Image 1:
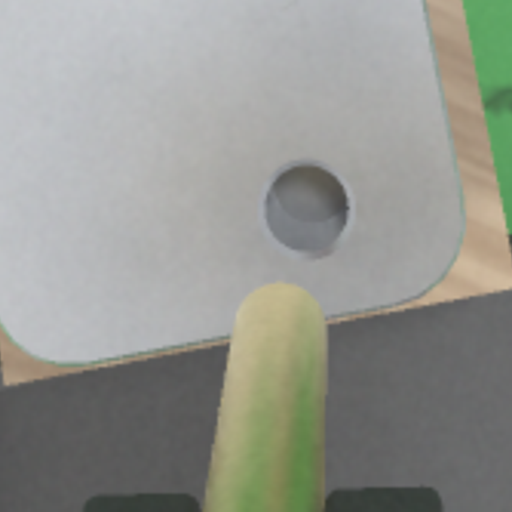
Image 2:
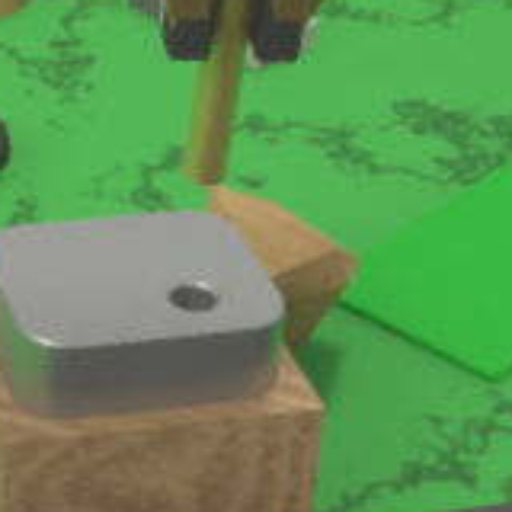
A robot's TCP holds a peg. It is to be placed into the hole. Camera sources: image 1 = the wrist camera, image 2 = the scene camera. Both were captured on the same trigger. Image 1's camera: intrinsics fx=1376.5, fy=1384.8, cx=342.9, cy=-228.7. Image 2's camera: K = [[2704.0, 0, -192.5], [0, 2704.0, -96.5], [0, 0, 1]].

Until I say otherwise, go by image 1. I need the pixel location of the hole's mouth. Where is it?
(306, 209)
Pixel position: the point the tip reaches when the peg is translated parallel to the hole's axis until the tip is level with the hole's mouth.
(298, 247)
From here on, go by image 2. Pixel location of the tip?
(204, 176)
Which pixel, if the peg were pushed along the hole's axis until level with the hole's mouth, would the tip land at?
(191, 307)
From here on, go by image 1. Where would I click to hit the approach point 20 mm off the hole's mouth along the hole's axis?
(294, 263)
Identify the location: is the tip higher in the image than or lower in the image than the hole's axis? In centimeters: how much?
Lower, 0.34 cm
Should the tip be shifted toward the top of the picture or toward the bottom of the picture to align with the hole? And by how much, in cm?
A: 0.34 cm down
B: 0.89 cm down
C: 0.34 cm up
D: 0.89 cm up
C
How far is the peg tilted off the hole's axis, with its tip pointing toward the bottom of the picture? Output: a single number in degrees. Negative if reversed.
-7
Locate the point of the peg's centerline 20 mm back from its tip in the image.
(268, 464)
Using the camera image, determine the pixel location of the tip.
(280, 324)
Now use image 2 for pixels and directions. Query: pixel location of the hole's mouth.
(193, 295)
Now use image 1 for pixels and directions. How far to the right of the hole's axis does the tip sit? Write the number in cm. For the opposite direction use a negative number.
-0.08
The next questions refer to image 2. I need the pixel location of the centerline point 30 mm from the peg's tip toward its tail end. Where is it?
(229, 17)
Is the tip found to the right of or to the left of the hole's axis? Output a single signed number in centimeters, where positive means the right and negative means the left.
-0.01
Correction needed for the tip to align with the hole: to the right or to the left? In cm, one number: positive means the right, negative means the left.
0.01
